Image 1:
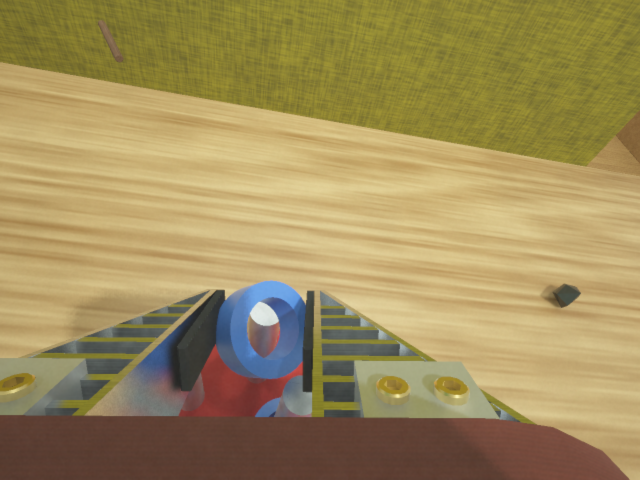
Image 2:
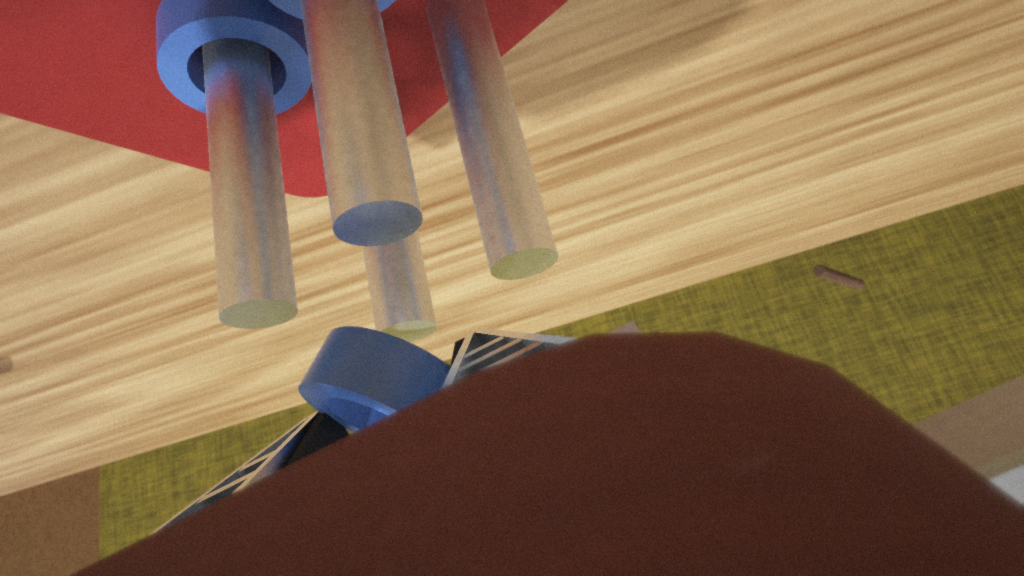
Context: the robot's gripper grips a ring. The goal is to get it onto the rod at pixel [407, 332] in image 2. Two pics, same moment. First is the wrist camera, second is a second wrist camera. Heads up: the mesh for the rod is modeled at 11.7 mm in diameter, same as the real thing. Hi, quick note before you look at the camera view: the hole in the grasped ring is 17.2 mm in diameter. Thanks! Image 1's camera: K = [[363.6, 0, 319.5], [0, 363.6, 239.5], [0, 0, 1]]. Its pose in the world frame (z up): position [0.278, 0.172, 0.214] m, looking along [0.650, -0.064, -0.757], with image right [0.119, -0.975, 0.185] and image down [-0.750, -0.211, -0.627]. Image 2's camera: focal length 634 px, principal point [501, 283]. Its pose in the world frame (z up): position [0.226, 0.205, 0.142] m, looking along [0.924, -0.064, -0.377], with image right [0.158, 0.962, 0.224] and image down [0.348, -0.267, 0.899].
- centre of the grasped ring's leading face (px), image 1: [256, 330]
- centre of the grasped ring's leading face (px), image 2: [401, 368]
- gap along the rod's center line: 10.9 mm
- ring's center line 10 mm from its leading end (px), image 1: [274, 327]
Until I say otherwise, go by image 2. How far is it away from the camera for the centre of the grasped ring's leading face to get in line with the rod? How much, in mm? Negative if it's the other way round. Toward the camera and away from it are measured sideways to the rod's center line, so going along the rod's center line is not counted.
+13.1
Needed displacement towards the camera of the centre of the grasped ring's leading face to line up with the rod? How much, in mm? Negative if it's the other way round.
-13.1
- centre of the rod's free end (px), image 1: [266, 310]
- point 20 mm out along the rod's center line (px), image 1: [271, 278]
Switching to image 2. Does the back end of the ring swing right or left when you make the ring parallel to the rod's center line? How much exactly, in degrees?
right, 34 deg
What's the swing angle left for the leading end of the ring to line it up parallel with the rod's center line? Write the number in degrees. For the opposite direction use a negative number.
+34
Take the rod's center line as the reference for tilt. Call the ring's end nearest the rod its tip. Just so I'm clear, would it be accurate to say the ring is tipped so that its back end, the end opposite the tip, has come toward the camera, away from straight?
Yes
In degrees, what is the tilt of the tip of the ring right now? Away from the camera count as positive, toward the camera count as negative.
+6°
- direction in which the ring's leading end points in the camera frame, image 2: [0.35, -0.80, 0.48]
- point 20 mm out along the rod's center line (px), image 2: [425, 434]
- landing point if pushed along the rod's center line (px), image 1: [254, 344]
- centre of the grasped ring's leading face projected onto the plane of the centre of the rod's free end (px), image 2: [391, 309]
